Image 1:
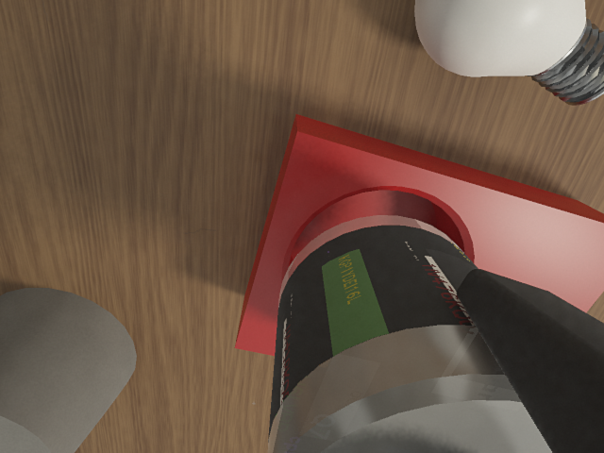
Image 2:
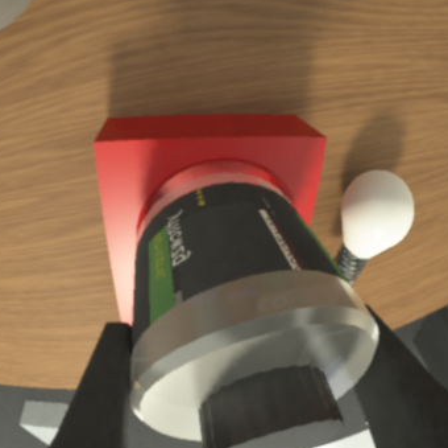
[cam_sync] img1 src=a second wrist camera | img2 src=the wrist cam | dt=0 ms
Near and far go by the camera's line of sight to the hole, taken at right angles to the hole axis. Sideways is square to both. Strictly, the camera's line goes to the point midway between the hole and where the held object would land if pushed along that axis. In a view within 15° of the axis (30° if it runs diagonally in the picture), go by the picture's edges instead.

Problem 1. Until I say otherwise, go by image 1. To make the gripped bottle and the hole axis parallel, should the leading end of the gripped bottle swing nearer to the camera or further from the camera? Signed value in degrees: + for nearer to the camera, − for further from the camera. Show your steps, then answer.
If it were straight, the gripped bottle would be seen about 40° from end-on
It's seen about 37° from end-on
Its back end leans 40 - 37 = 3° nearer to the camera, so its leading end points further from the camera
Final answer: +3
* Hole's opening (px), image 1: (377, 276)
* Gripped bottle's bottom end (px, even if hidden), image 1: (373, 300)
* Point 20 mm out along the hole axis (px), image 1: (394, 319)
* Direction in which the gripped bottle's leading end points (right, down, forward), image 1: [-0.01, -0.40, 0.91]
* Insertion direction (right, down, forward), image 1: [-0.03, -0.44, 0.90]
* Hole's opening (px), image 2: (219, 235)
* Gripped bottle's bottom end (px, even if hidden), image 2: (218, 246)
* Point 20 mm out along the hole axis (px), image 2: (229, 272)
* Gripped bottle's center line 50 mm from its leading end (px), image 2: (257, 380)
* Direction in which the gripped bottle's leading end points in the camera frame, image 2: [-0.03, -0.44, 0.90]
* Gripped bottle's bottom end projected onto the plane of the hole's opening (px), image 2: (214, 229)
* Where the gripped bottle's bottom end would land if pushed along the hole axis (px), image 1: (367, 280)
